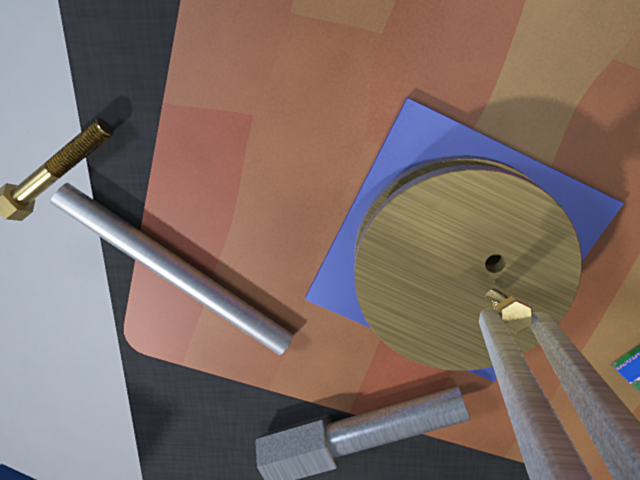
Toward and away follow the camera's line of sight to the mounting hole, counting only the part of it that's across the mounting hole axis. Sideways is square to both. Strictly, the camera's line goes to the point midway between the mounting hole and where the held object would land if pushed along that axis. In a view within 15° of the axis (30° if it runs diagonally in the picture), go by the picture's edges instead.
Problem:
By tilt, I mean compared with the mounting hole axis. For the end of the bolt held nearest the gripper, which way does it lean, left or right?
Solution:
right
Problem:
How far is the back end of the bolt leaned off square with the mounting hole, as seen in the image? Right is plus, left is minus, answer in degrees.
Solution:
7°
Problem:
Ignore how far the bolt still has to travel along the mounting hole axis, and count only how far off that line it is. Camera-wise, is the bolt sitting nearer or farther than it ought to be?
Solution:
farther
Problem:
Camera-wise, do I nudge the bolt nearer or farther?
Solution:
nearer
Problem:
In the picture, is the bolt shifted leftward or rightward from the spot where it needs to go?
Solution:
It's shifted leftward.
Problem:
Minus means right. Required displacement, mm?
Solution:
-5.8 mm
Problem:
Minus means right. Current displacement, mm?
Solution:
5.8 mm
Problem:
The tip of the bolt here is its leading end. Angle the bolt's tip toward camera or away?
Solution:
toward
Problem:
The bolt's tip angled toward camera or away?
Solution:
away
